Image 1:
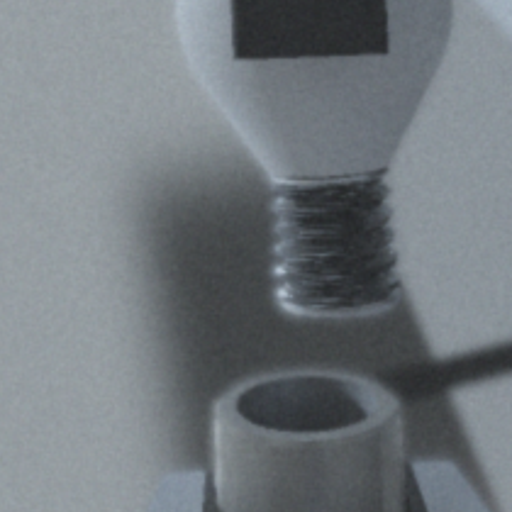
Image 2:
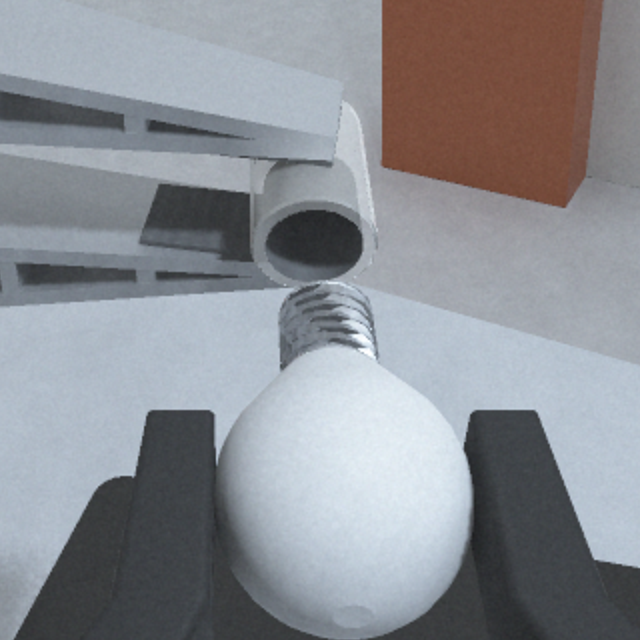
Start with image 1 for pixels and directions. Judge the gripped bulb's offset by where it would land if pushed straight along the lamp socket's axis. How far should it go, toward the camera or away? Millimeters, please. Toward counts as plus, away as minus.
+1.3 mm
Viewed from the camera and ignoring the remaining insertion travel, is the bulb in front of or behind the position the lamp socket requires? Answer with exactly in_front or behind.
behind
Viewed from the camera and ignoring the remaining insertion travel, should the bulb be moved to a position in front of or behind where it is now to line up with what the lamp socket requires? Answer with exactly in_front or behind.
in_front
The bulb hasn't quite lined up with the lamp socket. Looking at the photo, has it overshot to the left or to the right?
It has overshot to the right.
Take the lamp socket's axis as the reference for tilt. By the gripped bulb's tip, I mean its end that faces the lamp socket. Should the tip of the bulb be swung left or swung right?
It should be swung left.
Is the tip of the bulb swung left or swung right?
It's swung right.
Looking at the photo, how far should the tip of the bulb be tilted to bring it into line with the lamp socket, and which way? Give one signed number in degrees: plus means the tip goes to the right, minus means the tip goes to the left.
-2°
